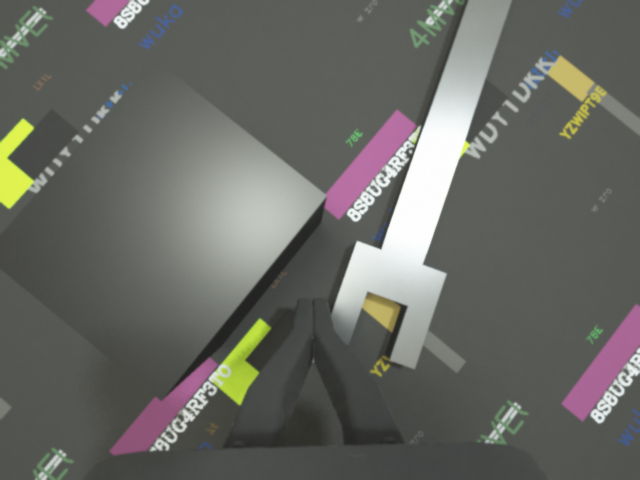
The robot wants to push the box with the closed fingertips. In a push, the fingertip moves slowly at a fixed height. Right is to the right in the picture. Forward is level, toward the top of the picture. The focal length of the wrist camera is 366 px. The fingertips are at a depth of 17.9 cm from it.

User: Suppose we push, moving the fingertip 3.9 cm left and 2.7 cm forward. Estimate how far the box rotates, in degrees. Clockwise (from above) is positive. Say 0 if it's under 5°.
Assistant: 0
